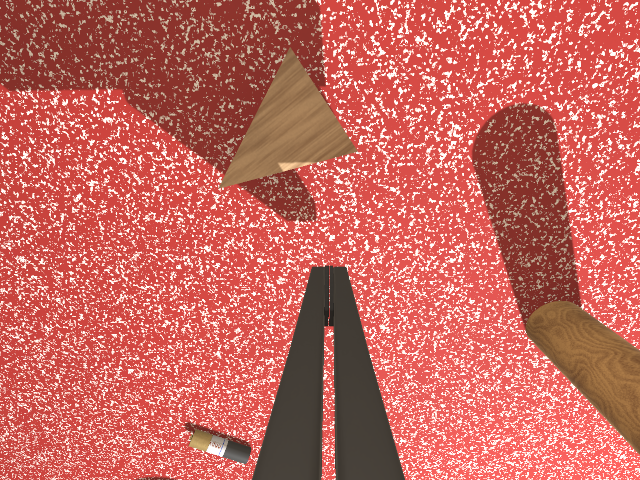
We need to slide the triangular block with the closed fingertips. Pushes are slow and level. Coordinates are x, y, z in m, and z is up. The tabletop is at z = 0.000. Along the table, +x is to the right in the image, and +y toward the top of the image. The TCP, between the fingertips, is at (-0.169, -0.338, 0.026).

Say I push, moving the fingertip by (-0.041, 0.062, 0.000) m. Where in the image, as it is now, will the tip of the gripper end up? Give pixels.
(224, 128)

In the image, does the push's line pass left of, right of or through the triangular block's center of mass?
Left of it

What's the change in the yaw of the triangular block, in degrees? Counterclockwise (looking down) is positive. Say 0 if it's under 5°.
-47
